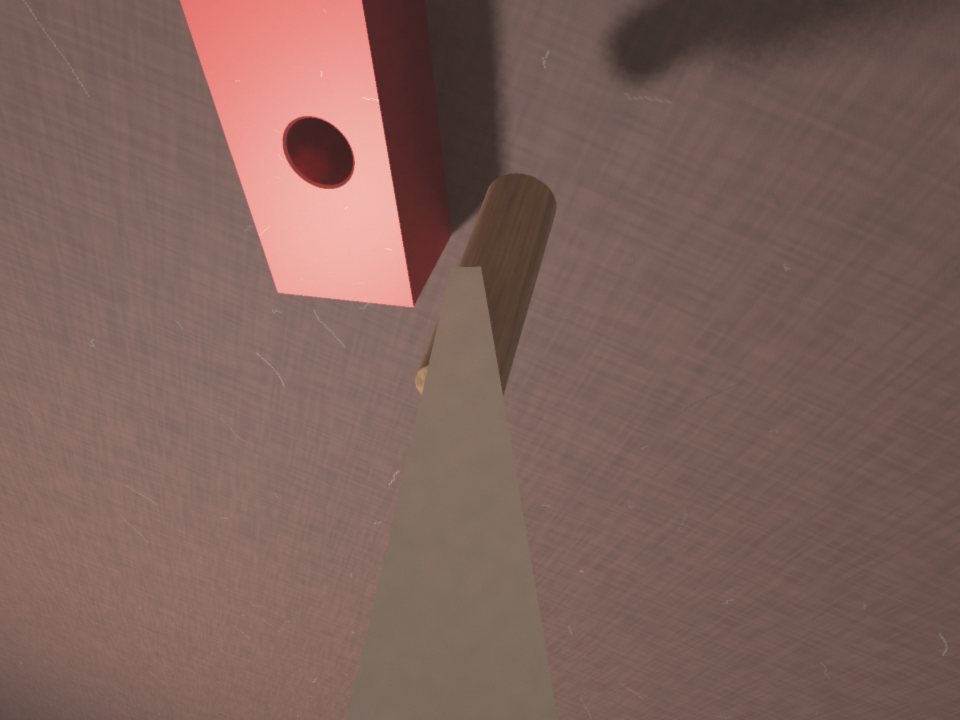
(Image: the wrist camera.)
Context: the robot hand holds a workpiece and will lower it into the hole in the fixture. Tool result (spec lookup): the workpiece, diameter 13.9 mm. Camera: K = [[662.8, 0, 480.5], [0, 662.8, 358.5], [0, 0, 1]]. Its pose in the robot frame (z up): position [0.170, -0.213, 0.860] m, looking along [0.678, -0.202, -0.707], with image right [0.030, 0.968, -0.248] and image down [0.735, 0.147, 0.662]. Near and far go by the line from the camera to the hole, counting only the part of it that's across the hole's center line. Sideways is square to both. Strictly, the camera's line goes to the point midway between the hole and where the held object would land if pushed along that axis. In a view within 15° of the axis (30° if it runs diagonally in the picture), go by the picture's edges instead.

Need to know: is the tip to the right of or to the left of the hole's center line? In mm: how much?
Right, 37.7 mm
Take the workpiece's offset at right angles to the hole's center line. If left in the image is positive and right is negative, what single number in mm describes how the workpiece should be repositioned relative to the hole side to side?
+37.7 mm
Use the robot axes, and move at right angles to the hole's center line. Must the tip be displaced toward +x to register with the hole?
No
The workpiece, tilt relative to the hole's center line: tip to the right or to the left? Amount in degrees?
Left, 5°
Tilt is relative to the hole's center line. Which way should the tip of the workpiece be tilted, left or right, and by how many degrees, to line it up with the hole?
Right, 5 degrees
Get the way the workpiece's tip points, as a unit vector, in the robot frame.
[-0.18, 0.01, -0.98]
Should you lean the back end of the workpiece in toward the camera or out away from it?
toward
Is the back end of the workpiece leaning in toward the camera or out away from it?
away
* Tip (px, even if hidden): (522, 198)
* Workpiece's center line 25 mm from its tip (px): (491, 291)
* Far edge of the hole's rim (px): (305, 178)
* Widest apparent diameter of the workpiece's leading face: 57 px
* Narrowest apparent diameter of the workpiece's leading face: 44 px
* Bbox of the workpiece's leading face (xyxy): [495, 175, 550, 220]
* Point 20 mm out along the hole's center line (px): (272, 202)
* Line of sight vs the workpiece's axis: 41°
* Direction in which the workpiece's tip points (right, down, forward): [0.25, -0.78, 0.57]
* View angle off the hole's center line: 38°
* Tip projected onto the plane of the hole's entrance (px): (523, 195)
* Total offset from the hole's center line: 43.1 mm
